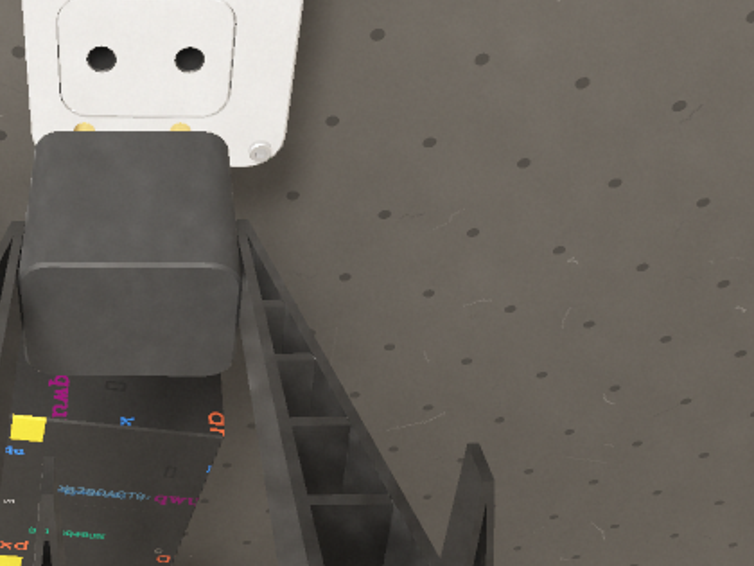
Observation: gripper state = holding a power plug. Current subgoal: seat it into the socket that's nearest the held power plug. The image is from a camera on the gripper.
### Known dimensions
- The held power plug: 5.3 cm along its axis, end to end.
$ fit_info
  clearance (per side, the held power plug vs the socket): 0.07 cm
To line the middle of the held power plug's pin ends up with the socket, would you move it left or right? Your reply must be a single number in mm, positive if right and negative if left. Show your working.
Leading end at (132, 130), socket at (145, 59)
Gap along the axis ≈ 24.8 mm
Pushed straight in, it lands at (133, 62)
Its miss has a component of 12.1 px left
Scale that way ≈ 4.63 px/mm
Offset = 12.1 / 4.63 = 2.6 mm
Answer: 2.6
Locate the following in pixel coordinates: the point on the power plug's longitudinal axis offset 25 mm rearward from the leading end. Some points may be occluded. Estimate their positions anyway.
(131, 211)
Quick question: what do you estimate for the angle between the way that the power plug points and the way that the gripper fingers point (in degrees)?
12
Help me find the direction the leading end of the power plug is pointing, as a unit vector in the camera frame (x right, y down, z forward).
[0.02, -0.68, 0.73]
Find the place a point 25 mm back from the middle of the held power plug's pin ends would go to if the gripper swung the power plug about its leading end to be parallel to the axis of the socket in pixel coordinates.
(131, 211)
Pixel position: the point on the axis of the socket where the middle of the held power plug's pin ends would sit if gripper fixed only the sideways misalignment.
(145, 127)
